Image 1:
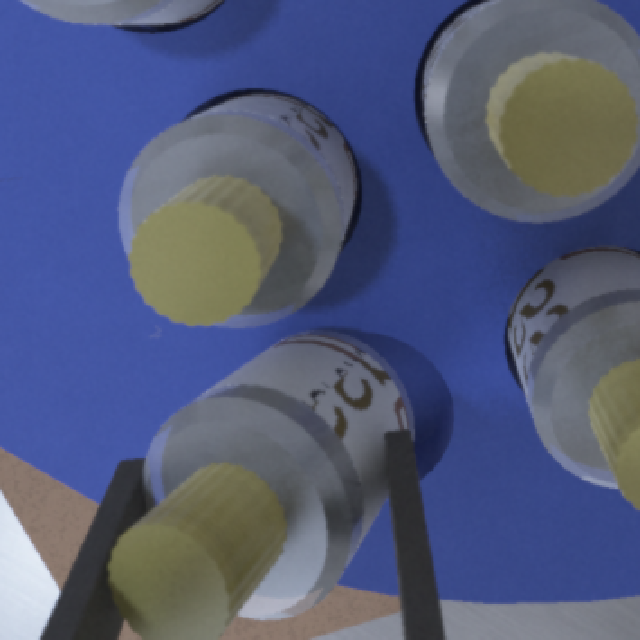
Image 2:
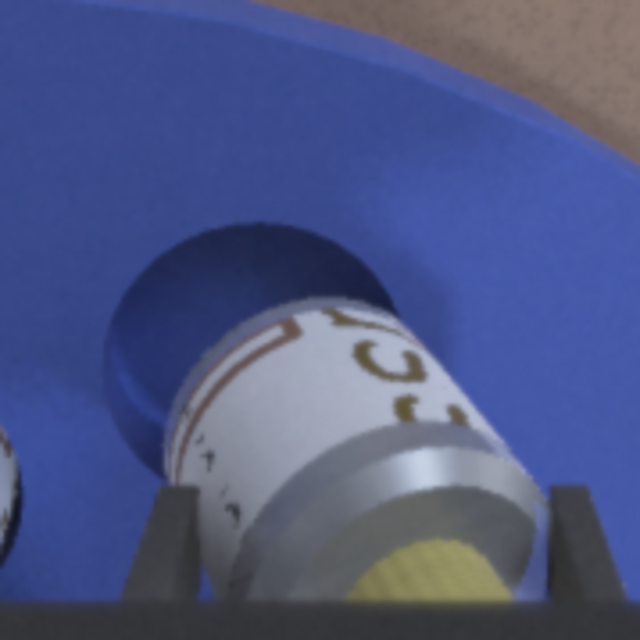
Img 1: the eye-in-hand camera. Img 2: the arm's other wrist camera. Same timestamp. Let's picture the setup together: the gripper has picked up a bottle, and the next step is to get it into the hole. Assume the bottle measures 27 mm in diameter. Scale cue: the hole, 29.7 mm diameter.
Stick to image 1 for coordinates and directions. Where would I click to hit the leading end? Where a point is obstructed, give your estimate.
[332, 412]
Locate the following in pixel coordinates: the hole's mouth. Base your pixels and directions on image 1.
[360, 417]
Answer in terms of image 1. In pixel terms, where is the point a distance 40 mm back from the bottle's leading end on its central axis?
[174, 582]
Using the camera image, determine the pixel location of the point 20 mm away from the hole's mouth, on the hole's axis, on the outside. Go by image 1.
[349, 503]
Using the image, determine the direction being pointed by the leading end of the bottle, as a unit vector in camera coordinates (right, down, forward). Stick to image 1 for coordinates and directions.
[0.28, -0.11, 0.95]
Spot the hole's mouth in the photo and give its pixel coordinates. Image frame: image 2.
[256, 367]
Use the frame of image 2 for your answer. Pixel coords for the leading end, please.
[296, 415]
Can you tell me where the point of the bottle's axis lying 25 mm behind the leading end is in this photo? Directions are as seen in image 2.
[396, 579]
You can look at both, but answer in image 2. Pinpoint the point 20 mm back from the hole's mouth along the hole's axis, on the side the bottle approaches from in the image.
[261, 463]
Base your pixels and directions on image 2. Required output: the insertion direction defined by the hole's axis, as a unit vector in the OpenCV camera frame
[-0.10, -0.22, 0.97]
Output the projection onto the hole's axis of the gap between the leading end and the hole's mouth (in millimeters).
3.6 mm
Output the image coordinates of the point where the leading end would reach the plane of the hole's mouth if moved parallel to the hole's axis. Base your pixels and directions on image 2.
[294, 399]
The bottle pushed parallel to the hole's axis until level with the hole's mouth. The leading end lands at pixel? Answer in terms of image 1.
[335, 399]
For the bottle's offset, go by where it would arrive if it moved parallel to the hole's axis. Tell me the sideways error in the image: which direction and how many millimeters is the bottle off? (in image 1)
Left, 4.4 mm
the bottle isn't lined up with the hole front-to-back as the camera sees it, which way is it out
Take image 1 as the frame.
forward, toward the camera
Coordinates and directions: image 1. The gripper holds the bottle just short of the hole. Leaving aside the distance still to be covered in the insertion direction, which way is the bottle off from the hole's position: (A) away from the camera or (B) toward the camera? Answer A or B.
B
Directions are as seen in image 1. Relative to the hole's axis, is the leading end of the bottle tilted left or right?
Right
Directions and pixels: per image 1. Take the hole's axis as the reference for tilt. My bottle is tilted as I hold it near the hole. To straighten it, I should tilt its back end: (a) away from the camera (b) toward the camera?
a
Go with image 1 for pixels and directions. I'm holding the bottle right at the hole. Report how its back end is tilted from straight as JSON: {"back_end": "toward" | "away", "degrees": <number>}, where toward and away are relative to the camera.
{"back_end": "toward", "degrees": 4.5}
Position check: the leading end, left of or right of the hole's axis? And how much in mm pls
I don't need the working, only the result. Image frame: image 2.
Right, 3.5 mm
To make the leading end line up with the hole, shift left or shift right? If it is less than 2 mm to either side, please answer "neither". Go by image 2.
Left
